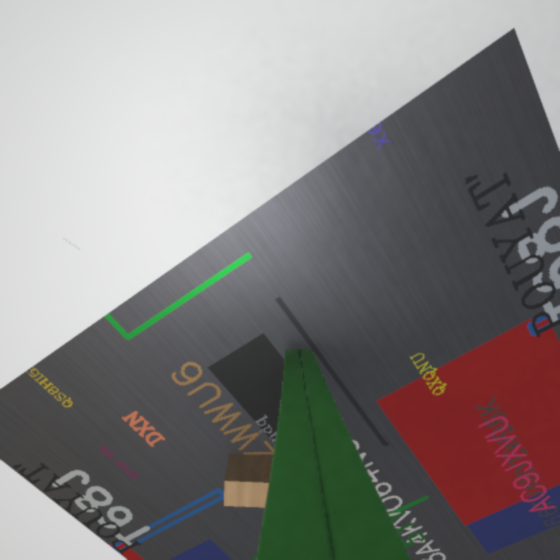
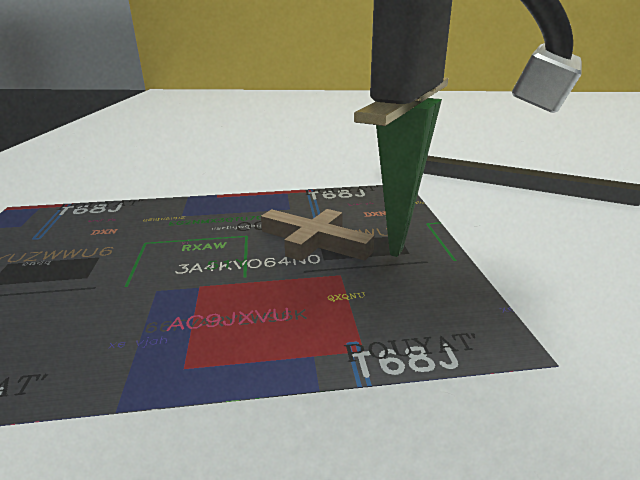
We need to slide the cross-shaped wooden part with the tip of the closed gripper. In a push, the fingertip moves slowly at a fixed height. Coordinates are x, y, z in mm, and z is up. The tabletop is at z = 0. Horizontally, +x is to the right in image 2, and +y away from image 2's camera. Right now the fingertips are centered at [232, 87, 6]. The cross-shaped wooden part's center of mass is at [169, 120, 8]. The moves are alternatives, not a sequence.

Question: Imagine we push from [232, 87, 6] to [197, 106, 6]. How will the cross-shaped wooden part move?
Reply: It slides along with almost no turn.

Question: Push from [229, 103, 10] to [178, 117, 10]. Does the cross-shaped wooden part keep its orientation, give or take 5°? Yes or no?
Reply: No

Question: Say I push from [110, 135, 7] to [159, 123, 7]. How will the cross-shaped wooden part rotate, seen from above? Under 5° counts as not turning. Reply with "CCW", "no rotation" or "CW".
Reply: CW

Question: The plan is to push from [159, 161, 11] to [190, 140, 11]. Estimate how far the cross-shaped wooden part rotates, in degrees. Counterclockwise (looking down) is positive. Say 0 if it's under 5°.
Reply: -23

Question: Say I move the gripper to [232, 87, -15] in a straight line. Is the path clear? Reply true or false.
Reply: false

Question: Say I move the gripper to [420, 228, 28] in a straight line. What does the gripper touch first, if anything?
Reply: Nothing

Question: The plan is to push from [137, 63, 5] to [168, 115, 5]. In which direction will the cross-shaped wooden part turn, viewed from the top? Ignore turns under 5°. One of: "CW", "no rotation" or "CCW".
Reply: no rotation

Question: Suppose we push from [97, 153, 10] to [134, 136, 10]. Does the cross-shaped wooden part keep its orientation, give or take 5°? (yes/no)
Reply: yes

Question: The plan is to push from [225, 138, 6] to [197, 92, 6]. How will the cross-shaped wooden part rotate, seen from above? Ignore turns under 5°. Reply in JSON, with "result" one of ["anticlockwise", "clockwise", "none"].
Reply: {"result": "clockwise"}

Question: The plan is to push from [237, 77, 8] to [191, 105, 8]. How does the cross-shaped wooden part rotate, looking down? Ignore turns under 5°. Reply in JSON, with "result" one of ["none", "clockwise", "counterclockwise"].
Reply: {"result": "none"}

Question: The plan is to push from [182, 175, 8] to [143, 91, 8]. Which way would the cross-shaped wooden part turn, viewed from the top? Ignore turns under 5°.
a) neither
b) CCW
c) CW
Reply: b

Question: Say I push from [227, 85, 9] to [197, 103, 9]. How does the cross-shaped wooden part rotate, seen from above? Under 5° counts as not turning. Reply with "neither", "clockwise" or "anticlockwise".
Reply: neither

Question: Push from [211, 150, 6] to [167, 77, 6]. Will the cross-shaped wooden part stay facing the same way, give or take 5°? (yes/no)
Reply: no

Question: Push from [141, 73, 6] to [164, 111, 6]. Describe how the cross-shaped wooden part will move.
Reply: It slides along with almost no turn.

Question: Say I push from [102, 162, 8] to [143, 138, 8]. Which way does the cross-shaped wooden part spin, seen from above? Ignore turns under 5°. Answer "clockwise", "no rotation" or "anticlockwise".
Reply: no rotation

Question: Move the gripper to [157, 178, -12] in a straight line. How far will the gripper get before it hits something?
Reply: About 18 mm
